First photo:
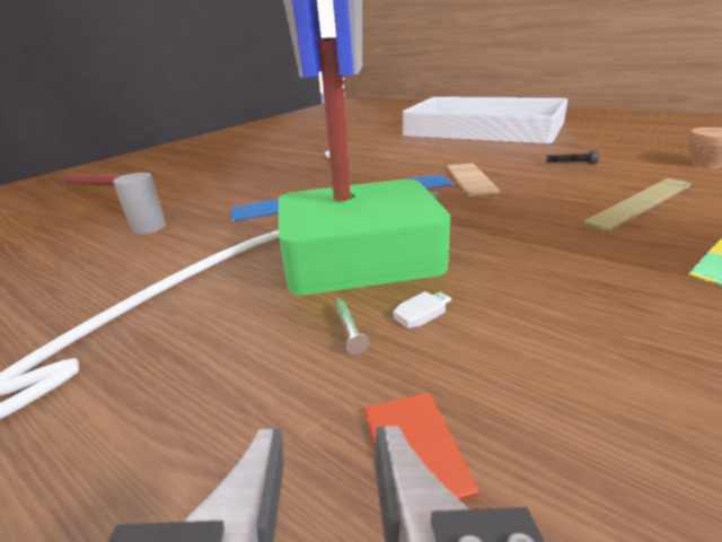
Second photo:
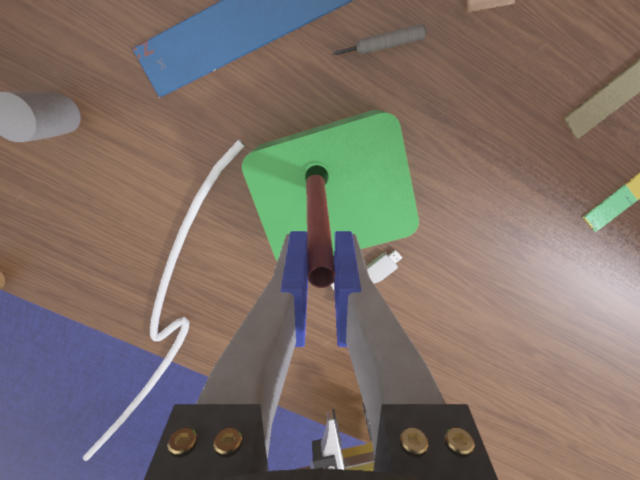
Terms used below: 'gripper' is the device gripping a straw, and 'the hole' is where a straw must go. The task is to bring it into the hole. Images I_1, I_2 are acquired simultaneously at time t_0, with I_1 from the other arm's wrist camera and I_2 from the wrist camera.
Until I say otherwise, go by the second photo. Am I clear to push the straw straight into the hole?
Not yet. Tilt the straw's tail end 2 deg to the left and 10 deg toward the top of the picture, pivoting on its tip. Shift the straw 4 mm toward the top of the picture. Then guide it straight in.
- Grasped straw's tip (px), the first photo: (342, 196)
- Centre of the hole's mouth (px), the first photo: (344, 196)
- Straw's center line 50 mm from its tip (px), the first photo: (335, 113)
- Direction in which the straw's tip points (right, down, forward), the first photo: [0.04, 0.76, 0.65]
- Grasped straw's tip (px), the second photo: (315, 183)
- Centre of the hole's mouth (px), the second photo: (316, 176)
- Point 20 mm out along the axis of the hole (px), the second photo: (316, 185)
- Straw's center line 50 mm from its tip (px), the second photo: (318, 228)
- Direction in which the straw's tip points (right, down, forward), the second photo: [-0.04, -0.55, 0.83]
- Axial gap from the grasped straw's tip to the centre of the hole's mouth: 1 mm
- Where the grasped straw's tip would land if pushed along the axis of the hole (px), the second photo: (315, 183)
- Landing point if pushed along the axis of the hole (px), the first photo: (342, 198)
